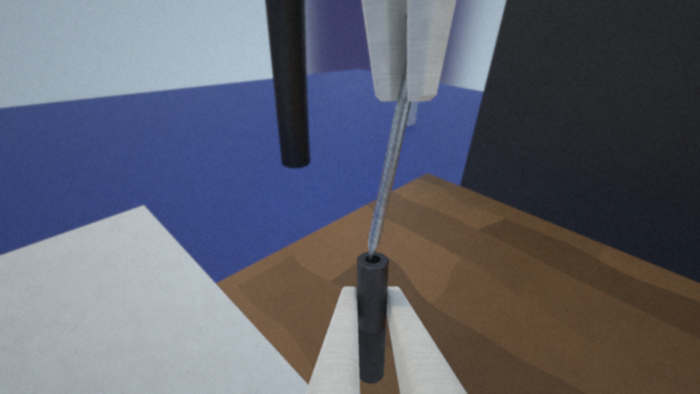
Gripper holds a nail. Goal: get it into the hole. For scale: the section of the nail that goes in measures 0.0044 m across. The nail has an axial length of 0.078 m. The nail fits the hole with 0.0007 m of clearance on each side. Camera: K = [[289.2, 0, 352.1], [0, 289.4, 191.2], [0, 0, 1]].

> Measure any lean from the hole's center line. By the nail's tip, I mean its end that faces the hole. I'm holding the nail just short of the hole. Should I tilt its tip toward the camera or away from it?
Away from the camera.
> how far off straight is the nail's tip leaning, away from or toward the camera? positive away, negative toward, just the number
-6°
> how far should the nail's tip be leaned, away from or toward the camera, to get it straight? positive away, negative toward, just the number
+6°
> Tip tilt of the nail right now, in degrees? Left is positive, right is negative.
+10°
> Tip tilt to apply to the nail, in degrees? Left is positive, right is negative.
-10°
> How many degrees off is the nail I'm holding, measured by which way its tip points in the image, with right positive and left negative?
-10°
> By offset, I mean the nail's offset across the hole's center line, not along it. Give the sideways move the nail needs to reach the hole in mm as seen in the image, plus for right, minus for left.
+1 mm
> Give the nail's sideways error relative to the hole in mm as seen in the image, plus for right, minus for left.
-1 mm
